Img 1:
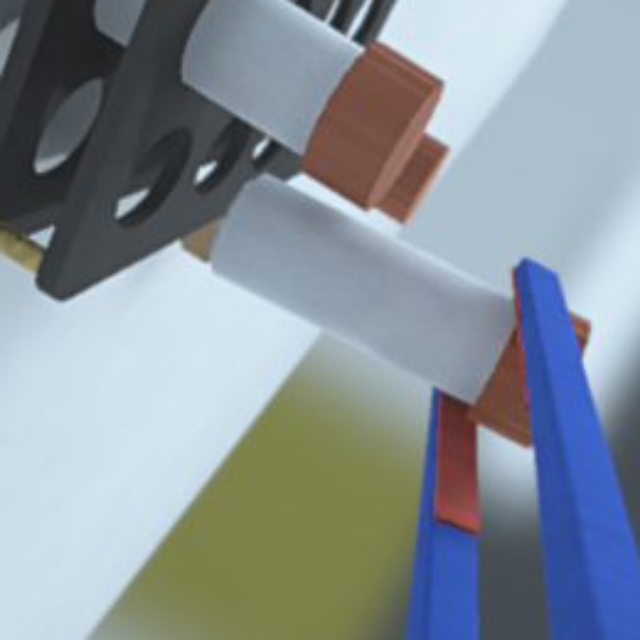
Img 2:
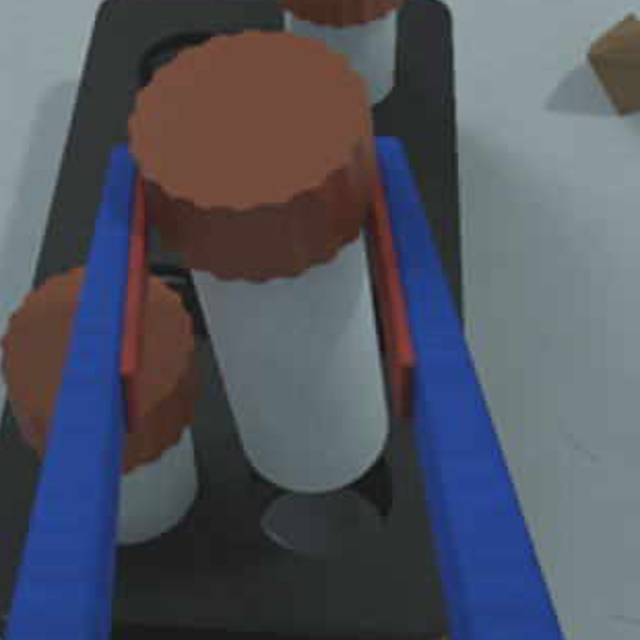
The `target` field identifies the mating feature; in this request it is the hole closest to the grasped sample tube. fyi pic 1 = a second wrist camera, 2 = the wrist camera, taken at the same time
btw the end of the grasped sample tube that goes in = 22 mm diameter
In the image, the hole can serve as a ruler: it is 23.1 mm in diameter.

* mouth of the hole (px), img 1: [156, 178]
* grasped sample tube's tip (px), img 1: [238, 222]
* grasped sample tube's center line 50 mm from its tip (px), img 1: [469, 339]
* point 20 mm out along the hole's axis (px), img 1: [246, 233]
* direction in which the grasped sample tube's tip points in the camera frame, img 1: [-0.89, -0.45, -0.01]
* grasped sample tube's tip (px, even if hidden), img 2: [314, 427]
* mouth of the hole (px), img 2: [320, 486]
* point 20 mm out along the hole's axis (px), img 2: [319, 421]
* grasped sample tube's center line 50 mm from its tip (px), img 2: [270, 221]
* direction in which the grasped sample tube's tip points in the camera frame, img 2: [0.15, 0.68, 0.71]
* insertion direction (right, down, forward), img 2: [0.06, 0.69, 0.72]
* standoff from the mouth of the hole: 17.6 mm
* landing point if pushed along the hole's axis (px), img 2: [315, 484]
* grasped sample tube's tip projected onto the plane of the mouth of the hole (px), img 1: [159, 174]
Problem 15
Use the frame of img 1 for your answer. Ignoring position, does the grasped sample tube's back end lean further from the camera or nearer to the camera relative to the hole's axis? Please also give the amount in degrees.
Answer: nearer, 3°
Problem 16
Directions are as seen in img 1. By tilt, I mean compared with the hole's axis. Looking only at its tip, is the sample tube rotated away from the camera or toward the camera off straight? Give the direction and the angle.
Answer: Away from the camera, 3°
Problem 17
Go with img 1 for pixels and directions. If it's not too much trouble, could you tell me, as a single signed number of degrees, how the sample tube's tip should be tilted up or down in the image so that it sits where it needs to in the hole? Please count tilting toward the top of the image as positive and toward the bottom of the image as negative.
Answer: +5°
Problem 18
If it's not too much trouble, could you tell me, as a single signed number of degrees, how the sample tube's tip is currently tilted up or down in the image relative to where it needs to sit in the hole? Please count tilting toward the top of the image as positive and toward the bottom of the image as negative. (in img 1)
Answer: -5°
